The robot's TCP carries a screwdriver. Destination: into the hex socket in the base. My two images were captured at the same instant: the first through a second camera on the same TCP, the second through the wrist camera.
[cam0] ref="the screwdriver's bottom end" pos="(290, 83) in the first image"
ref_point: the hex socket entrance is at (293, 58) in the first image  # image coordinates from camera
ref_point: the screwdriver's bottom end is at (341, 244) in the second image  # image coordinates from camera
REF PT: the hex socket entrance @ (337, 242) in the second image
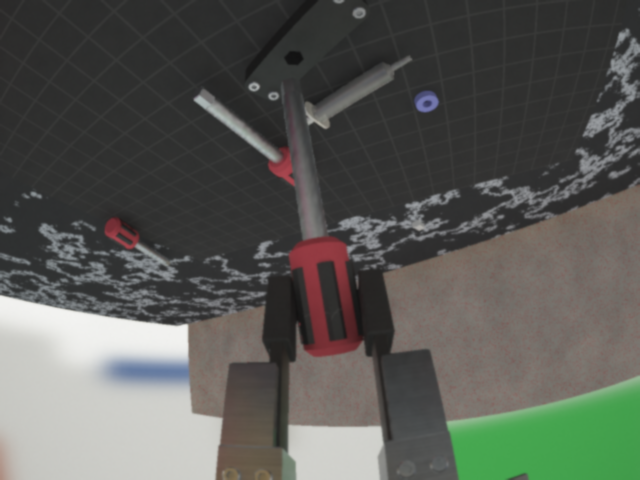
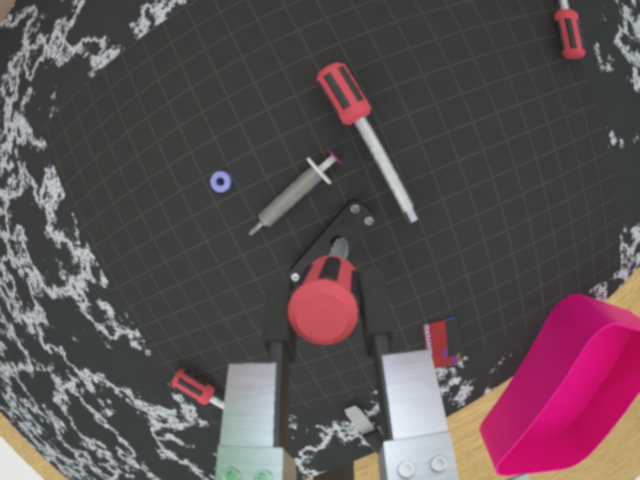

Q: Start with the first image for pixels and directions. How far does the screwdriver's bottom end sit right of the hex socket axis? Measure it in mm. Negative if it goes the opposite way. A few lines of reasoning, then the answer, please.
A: Tip at (290, 83), hex socket at (293, 58)
Gap along the axis ≈ 16.8 mm
Pushed straight in, it lands at (288, 63)
Its miss has a component of 5.8 px left
Scale that way ≈ 1.93 px/mm
Offset = 5.8 / 1.93 = 3.0 mm
=> -3.0
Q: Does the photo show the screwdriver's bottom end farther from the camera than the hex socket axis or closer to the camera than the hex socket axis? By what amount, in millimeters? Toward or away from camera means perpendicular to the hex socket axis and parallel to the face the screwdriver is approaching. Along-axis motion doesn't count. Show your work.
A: The first image: tip at (290, 83), hex socket at (293, 58)
The second image: tip at (341, 244), hex socket at (337, 242)
Let g be the gap along the axis, d the offset away from the first image's camera, and s the offset to the right in the first image
s ≈ -3.0 mm
In the first image it looks 12.6 mm out along the axis: 0.58 g + 0.82 d + 0.01 s = 12.6
In the second image it looks 1.5 mm out along the axis: 0.29 g - 0.96 d + 0.02 s = 1.5
Solving: g = 16.9 mm, d = 3.5 mm
=> 3.5 mm farther
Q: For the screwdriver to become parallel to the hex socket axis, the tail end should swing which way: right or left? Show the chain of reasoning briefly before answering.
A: Tip at (290, 83)
50 mm back along its center line: (304, 170)
If it were straight, that would be at (296, 163)
The difference has a component of 7.2 px right
At about 2.46 px/mm, that's 7.2 / 2.46 = 2.9 mm
Its tail end leans asin(2.9 / 50) = 3° that way, so its tip points left
=> Left
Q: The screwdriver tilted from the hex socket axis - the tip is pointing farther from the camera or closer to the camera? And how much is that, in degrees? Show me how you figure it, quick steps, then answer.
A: Tip at (290, 83)
50 mm back along its center line: (304, 170)
If it were straight, that would be at (296, 163)
The difference has a component of 8.2 px farther from the camera
At about 1.41 px/mm, that's 8.2 / 1.41 = 5.8 mm
Its tail end leans asin(5.8 / 50) = 7° that way, so its tip points closer to the camera
=> 7° closer
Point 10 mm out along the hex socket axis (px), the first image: (294, 69)
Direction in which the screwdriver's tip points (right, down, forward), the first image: [-0.16, -0.95, 0.27]
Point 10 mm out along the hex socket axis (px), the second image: (337, 246)
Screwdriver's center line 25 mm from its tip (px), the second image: (339, 251)
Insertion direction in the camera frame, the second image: [0.05, -0.28, 0.96]
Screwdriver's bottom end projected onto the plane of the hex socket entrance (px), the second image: (341, 237)
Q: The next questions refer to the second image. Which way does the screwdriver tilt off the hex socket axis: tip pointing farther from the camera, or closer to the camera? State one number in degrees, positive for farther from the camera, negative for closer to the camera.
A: 7
